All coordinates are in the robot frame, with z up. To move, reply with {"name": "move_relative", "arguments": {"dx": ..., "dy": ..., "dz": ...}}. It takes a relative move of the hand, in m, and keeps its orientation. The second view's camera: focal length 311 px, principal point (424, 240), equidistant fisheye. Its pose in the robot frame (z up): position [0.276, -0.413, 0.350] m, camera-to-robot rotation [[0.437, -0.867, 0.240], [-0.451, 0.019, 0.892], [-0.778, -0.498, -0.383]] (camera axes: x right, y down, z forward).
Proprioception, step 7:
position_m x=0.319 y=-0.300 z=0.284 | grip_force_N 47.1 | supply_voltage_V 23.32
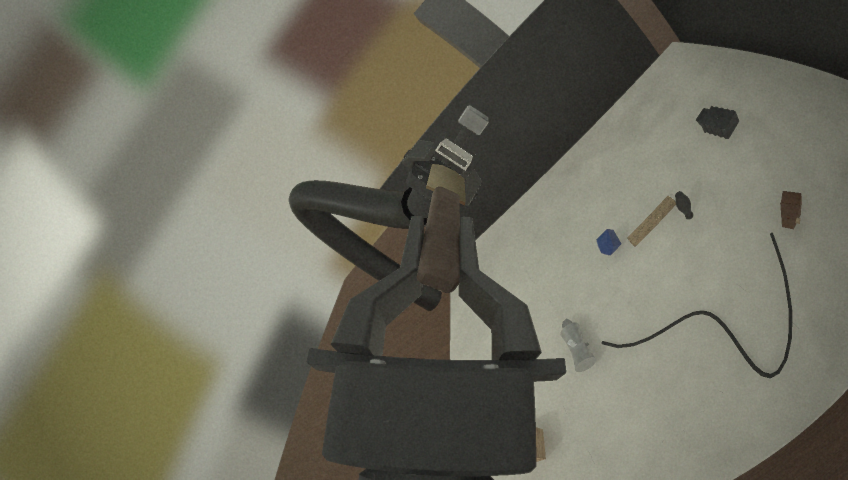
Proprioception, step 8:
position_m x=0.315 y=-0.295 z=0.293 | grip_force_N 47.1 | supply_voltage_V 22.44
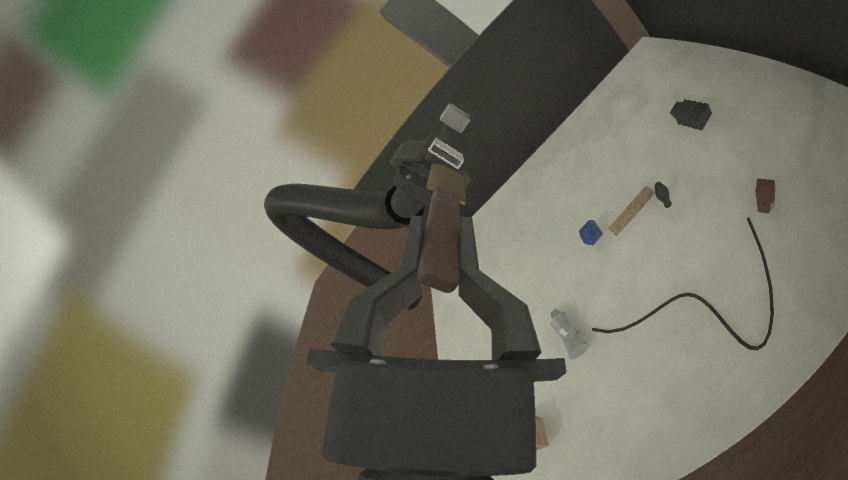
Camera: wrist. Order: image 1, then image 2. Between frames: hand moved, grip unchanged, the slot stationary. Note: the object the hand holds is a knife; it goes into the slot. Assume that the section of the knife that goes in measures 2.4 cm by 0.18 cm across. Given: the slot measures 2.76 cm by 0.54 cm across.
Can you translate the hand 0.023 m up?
{"name": "move_relative", "arguments": {"dx": 0.000, "dy": 0.000, "dz": 0.023}}
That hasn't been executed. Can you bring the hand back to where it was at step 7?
{"name": "move_relative", "arguments": {"dx": 0.004, "dy": -0.005, "dz": -0.009}}
